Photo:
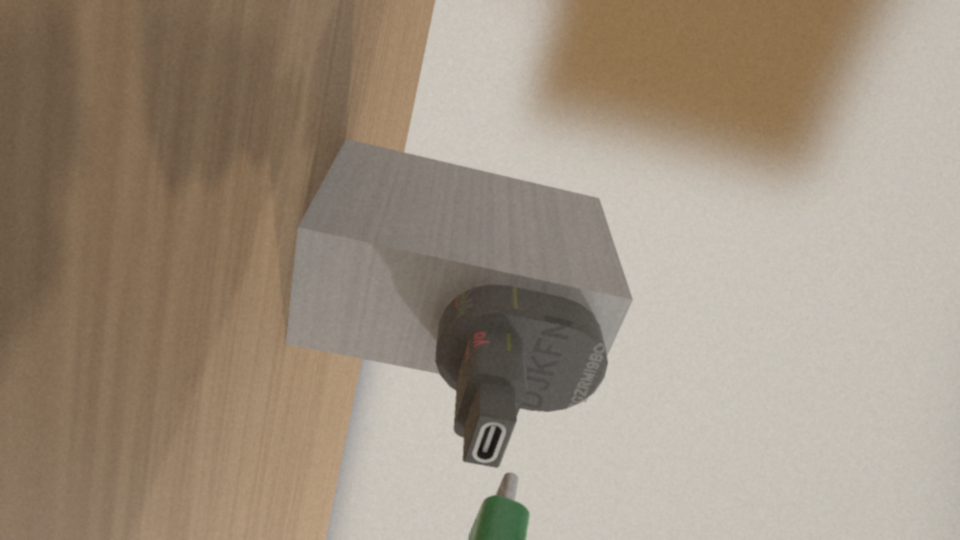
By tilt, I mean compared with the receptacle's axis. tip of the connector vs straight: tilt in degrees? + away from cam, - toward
+3°

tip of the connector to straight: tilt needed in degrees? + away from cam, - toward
-3°

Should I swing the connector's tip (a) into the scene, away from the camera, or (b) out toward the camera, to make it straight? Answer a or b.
b

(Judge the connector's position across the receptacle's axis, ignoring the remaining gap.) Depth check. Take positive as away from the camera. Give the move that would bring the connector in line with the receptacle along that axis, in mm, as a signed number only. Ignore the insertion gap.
-1.9

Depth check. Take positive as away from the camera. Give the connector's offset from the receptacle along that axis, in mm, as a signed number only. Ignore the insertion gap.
+1.9

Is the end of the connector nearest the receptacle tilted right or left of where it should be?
right

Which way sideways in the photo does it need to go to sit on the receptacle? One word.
left

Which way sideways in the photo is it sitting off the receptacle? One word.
right

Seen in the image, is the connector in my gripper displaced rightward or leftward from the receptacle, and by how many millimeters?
Rightward, 2.8 mm
